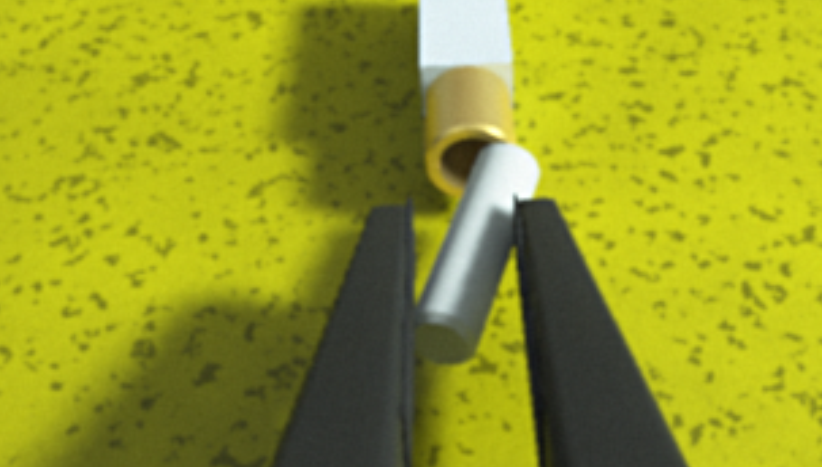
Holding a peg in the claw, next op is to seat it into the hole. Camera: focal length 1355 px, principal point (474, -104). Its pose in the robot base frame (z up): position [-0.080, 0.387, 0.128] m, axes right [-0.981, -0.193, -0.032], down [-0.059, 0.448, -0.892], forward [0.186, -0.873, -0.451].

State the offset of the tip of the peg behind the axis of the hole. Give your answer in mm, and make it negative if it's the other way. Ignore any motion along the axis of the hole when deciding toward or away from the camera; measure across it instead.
-2.6
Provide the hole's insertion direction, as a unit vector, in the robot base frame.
[0.23, -0.97, 0.00]
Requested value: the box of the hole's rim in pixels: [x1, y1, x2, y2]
[438, 137, 504, 190]
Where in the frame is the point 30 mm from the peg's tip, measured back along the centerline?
(445, 328)
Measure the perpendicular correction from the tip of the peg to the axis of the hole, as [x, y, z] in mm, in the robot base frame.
[4.9, 1.2, -2.8]
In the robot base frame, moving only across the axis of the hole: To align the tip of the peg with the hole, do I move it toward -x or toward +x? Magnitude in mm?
+x, 4.9 mm
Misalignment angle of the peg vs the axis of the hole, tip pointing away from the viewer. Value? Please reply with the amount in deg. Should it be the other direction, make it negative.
-1
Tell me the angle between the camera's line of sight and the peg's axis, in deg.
42 degrees
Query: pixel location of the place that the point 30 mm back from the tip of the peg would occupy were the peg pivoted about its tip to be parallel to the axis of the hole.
(525, 327)
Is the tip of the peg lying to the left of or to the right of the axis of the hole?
Right
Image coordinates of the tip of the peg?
(509, 164)
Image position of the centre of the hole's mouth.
(471, 164)
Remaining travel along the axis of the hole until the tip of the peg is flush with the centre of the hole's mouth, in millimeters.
4.0 mm
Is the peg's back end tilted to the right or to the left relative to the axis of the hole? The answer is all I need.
Left
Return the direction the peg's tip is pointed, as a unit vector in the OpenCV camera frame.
[0.27, -0.47, 0.84]
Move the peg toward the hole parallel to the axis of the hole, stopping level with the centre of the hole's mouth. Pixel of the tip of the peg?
(507, 146)
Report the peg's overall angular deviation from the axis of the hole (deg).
18 degrees
